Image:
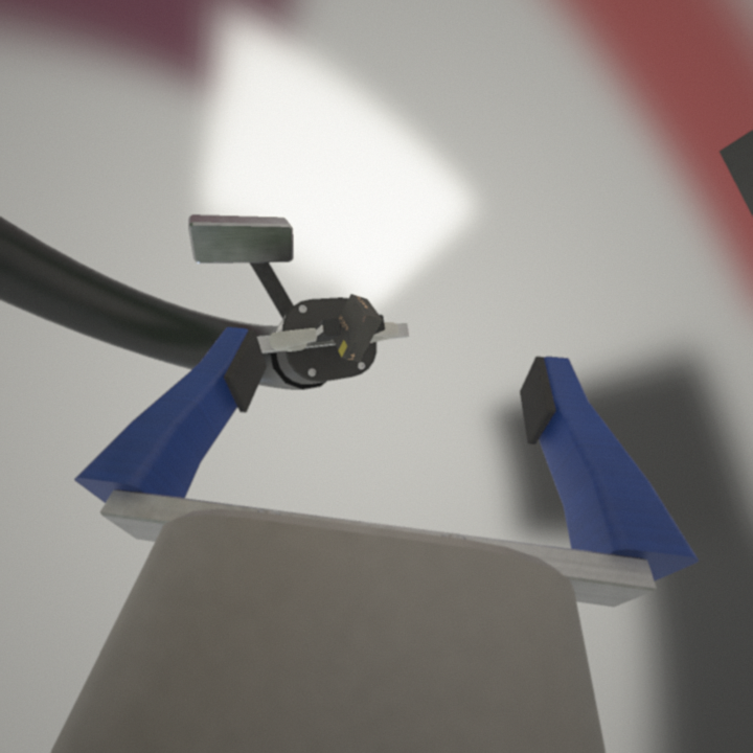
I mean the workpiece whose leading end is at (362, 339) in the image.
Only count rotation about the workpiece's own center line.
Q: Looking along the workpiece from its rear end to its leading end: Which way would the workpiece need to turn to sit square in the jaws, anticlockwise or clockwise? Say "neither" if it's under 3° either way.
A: clockwise
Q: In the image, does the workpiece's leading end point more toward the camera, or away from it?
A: toward
